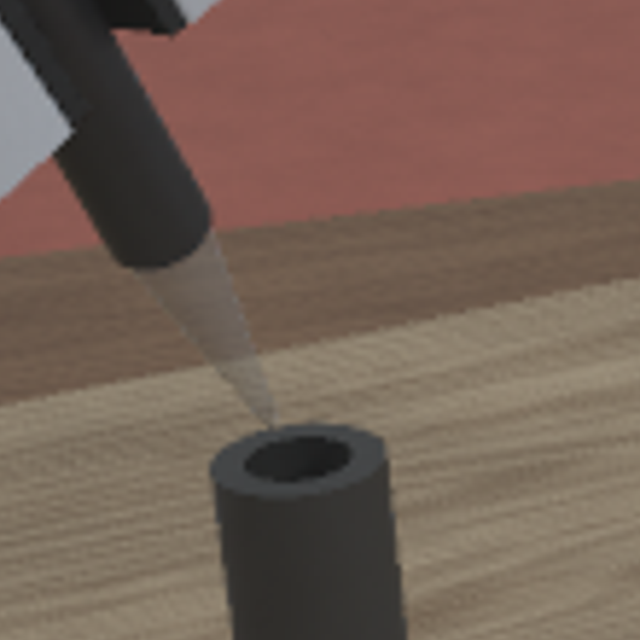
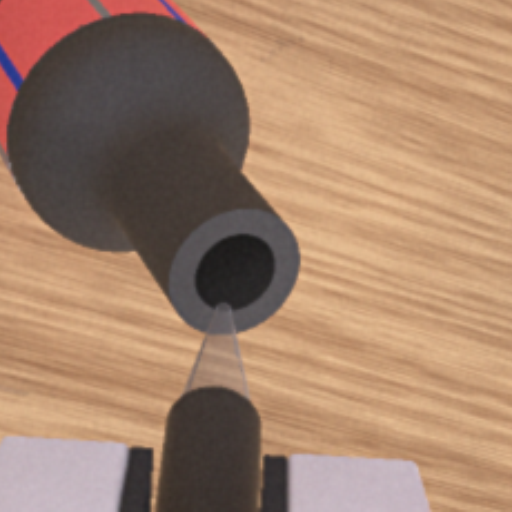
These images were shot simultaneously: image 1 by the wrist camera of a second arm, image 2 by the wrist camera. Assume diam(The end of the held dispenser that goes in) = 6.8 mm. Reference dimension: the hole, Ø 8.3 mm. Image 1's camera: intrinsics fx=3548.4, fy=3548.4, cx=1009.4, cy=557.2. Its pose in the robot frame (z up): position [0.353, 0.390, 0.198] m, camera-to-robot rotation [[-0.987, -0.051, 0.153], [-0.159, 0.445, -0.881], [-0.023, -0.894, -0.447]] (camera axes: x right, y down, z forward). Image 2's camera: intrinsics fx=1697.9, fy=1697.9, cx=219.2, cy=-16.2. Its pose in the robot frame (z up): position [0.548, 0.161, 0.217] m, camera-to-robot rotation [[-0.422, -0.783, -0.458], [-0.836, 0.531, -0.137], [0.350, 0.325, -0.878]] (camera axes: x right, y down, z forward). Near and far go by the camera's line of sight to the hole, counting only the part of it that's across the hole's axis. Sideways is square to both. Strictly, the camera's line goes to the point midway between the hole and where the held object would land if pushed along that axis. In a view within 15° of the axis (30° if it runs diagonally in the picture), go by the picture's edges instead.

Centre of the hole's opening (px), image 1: x=298, y=459
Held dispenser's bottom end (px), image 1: x=270, y=420
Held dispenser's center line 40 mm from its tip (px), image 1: x=32, y=7
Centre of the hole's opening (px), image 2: x=235, y=272
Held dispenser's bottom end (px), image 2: x=223, y=309
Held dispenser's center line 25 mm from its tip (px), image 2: x=210, y=468
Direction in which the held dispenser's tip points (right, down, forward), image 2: [0.04, -0.33, 0.94]
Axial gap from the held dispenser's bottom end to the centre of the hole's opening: 5 mm
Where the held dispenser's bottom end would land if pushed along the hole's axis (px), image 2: x=206, y=285
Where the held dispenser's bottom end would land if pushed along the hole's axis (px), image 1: x=277, y=475
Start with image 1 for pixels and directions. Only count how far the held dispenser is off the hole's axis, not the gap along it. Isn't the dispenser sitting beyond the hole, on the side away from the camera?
No
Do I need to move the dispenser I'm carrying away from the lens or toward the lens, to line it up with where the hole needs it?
I need to move it away from the lens.
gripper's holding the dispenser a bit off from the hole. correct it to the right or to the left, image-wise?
to the right
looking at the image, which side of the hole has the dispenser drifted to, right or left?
left
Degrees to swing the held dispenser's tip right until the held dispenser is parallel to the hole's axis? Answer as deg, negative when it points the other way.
-18
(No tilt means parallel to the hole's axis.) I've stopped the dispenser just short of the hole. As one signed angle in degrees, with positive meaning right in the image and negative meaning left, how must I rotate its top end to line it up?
18°
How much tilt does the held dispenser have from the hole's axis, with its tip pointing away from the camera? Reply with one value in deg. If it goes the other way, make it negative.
+15
